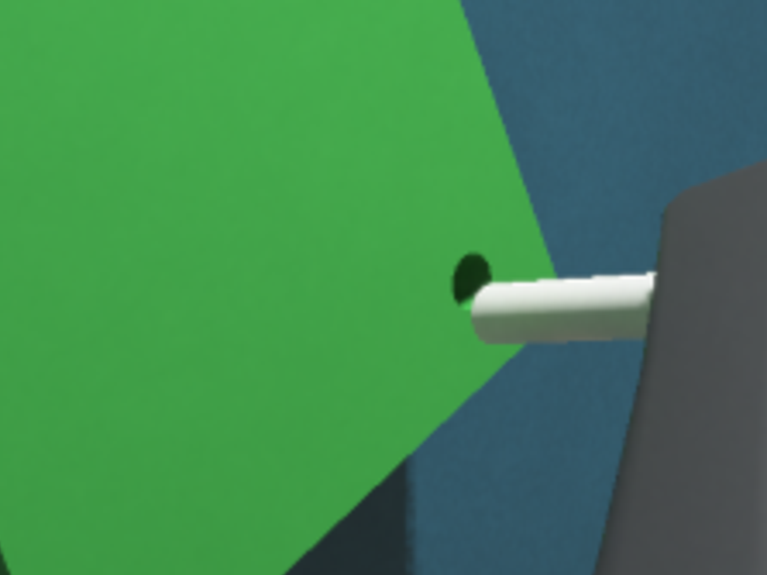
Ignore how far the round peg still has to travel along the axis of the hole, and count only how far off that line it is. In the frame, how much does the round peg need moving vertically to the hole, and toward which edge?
2.3 mm, toward the top edge

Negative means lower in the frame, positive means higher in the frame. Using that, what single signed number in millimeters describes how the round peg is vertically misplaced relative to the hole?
-2.3 mm

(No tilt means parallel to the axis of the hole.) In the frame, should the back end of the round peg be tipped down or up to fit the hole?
down

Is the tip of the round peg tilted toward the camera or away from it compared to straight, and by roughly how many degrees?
Away from the camera, 3.6°

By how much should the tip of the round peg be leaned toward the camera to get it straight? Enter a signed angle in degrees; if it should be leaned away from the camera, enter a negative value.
3.6°

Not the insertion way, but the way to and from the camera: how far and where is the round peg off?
10.7 mm too close to the camera

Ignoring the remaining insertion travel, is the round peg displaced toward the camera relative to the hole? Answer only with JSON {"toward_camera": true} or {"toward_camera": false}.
{"toward_camera": true}

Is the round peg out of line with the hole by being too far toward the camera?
Yes
